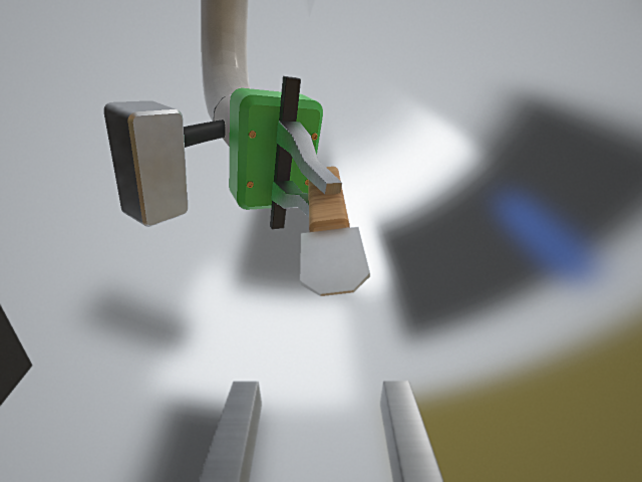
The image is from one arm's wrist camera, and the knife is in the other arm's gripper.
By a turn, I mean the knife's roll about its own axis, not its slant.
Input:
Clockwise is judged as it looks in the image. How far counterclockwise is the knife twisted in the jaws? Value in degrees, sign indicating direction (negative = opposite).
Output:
+16.3
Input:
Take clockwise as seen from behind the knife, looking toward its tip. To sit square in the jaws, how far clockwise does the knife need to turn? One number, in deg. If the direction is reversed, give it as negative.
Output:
-16.3
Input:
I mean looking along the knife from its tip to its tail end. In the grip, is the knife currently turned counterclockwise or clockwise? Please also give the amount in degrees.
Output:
counterclockwise, 16.3°
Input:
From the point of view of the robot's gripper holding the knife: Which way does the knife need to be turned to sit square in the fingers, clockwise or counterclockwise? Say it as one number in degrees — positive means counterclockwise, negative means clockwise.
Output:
+16.3
